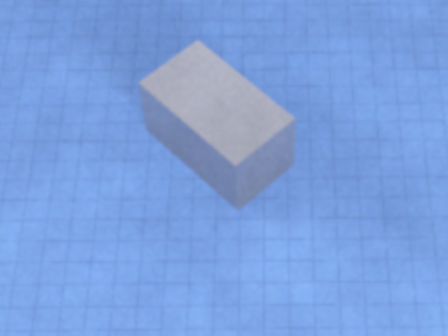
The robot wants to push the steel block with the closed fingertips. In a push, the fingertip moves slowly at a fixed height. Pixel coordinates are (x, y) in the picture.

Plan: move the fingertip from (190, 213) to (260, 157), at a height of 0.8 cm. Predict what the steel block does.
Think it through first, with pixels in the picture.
In the picture, it goes mostly right.
The center of mass is at (217, 124). Projected to the push's height, it's at (218, 139).
The push's line passes below the center of mass.
Pushing right, below the center of mass, turns it counterclockwise.
Answer: It slides, and turns counterclockwise by about 55° (seen from above).
